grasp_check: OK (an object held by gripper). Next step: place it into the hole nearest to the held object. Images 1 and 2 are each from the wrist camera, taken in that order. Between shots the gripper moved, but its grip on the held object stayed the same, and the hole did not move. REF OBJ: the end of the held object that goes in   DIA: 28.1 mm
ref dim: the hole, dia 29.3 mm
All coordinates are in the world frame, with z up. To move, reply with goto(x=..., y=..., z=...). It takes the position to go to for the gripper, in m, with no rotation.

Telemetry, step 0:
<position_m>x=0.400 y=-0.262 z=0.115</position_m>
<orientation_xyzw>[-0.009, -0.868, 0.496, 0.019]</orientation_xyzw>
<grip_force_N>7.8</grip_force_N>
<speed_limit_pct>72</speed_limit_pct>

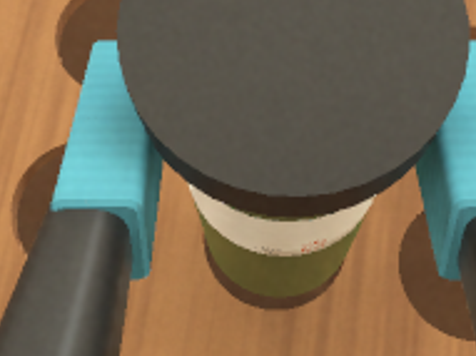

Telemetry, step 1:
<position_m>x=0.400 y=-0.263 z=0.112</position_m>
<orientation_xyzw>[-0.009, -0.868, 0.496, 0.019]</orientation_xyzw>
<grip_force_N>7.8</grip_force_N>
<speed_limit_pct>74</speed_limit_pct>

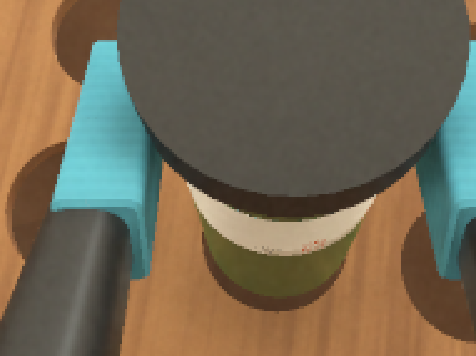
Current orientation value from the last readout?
[-0.009, -0.868, 0.496, 0.019]

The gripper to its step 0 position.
goto(x=0.400, y=-0.262, z=0.115)
